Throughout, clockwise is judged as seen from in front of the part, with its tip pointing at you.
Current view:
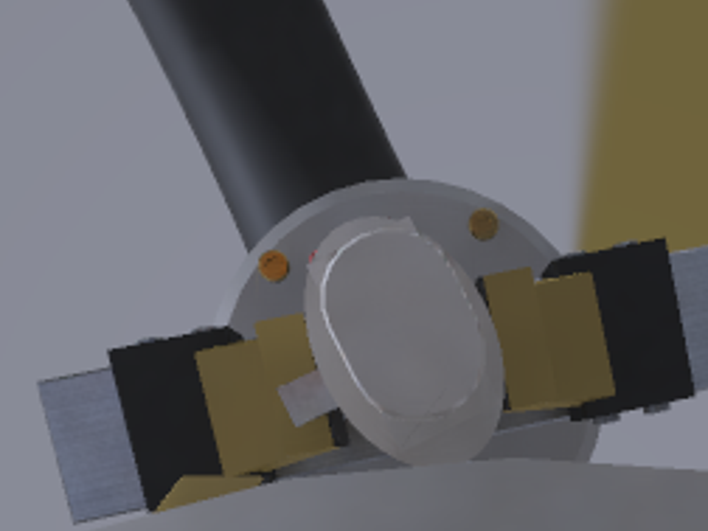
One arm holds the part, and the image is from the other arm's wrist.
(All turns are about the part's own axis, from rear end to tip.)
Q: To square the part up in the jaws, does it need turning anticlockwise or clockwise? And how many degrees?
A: 14° clockwise
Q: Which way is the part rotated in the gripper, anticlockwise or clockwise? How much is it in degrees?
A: 14° anticlockwise
